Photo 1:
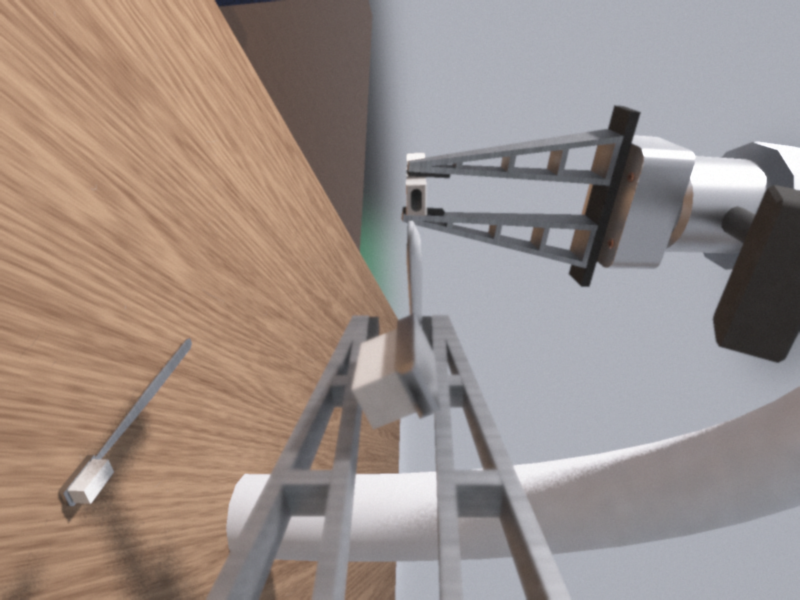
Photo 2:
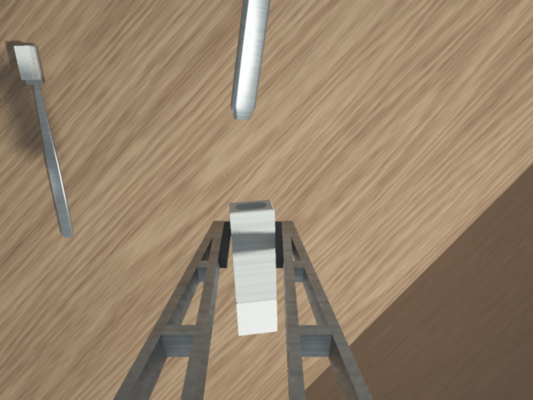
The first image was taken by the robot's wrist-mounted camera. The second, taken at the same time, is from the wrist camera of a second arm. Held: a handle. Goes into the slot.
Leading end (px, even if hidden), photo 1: (413, 228)
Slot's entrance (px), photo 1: (416, 200)
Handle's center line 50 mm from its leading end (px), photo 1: (414, 259)
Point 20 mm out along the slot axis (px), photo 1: (416, 216)
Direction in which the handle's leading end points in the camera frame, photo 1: [0.02, -0.32, 0.95]
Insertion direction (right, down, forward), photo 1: [0.02, -0.49, 0.87]
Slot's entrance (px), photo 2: (251, 205)
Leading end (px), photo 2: (241, 119)
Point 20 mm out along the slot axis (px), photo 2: (248, 149)
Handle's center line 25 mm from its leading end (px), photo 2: (252, 34)
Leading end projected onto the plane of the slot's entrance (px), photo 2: (246, 204)
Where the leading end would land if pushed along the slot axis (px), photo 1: (413, 203)

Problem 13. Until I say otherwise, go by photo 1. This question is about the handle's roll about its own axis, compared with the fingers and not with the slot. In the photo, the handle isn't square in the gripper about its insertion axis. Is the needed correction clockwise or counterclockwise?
Clockwise

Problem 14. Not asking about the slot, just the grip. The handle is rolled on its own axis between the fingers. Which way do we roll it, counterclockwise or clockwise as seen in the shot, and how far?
Clockwise, 24°

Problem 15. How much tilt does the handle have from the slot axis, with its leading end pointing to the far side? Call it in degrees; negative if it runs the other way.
+11

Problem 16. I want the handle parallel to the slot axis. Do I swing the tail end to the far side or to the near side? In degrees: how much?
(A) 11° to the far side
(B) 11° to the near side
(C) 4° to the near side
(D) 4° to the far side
A

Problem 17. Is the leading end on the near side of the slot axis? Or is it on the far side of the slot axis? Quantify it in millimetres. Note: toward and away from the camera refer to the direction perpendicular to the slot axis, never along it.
Far side, 1.7 mm

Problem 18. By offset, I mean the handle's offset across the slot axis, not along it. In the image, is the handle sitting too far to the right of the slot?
No

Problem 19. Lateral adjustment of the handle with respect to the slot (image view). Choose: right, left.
Right

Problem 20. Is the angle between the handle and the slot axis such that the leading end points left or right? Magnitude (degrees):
0°

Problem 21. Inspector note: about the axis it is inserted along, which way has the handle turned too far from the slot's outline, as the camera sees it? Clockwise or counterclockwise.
counterclockwise

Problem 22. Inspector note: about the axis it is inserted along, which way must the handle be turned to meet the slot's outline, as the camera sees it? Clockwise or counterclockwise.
clockwise

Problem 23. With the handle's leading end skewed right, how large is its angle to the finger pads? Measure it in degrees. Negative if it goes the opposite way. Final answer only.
-1

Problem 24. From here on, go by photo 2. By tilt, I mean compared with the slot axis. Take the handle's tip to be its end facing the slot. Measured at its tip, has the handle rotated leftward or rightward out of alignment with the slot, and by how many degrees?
Leftward, 11°

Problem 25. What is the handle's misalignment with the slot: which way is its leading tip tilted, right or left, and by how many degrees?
Left, 11 degrees
